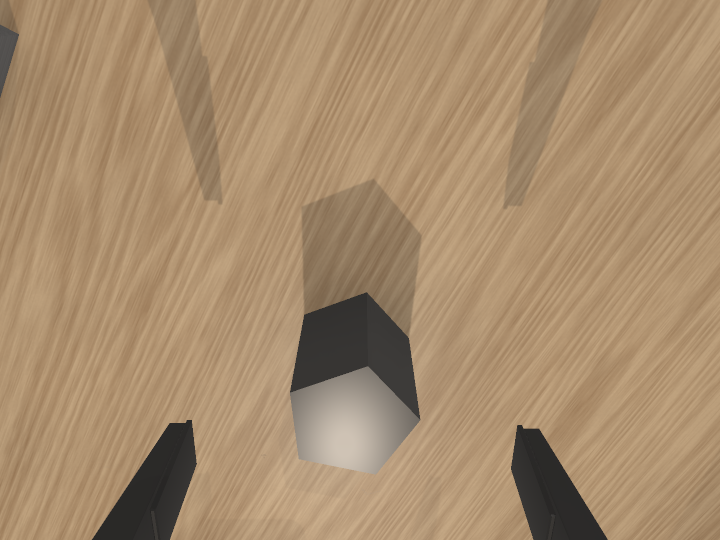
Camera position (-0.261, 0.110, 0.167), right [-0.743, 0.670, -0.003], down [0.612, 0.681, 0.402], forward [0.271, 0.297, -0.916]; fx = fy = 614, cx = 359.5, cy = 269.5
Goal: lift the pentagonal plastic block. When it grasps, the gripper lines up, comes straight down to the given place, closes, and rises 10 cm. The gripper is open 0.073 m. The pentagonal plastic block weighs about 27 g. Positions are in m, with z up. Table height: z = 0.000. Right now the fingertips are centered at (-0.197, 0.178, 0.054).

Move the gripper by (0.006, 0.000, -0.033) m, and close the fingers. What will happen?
It's held firmly, and lifts cleanly.

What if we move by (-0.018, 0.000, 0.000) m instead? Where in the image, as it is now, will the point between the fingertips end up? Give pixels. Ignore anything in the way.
(413, 401)

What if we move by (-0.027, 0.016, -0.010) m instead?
(486, 396)

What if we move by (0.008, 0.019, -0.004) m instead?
(383, 496)

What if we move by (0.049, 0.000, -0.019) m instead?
(225, 491)
